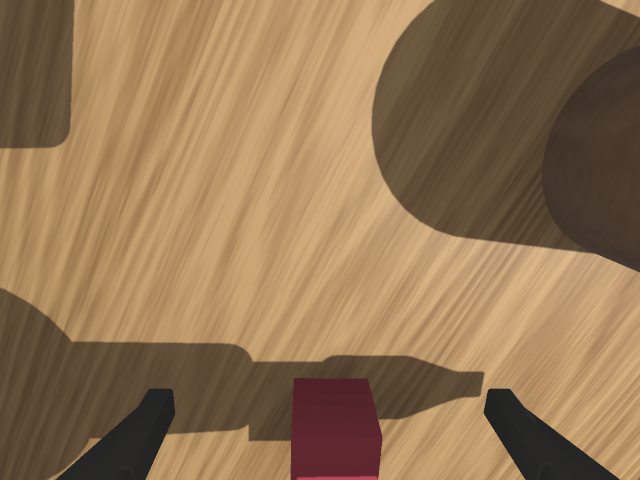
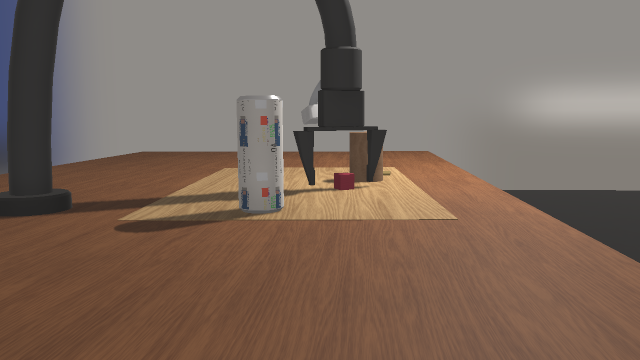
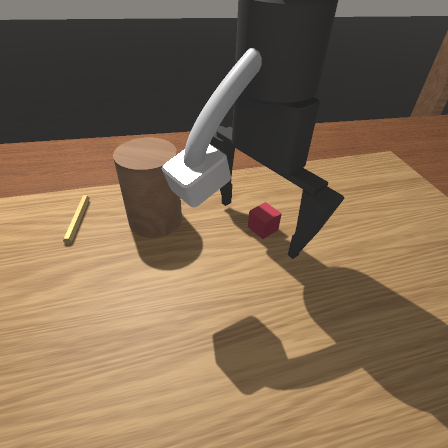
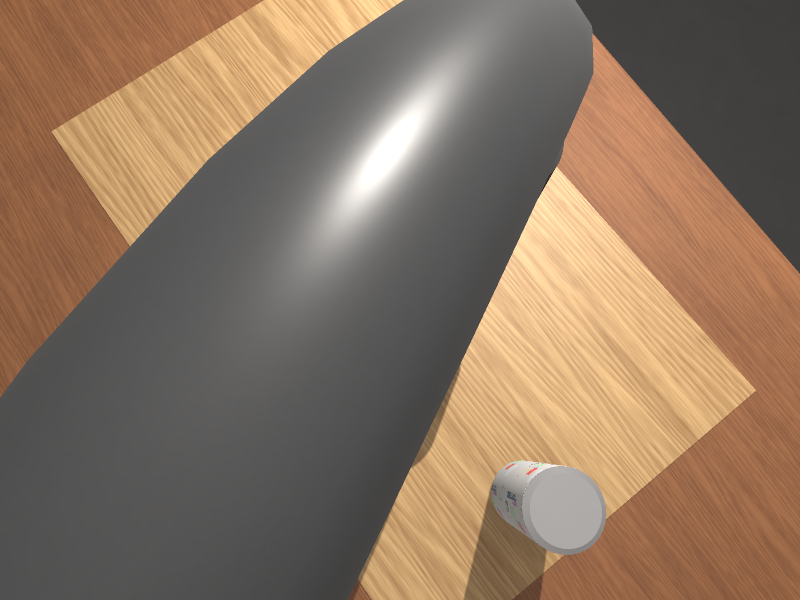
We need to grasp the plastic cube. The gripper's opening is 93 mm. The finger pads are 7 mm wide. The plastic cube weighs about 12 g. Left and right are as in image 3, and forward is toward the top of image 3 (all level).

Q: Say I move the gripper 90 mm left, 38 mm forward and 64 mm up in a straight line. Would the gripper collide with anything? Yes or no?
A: No
